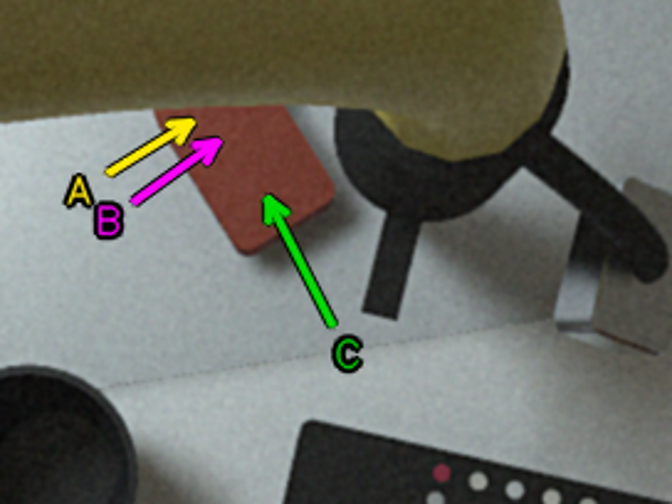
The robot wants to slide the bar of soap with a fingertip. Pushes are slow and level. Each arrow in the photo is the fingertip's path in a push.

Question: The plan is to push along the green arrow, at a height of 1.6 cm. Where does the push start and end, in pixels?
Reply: From (332, 324) to (268, 199)

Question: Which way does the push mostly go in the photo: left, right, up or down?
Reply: up

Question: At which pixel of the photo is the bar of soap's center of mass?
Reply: (244, 154)

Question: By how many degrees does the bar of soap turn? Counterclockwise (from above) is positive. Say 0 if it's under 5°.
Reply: 0
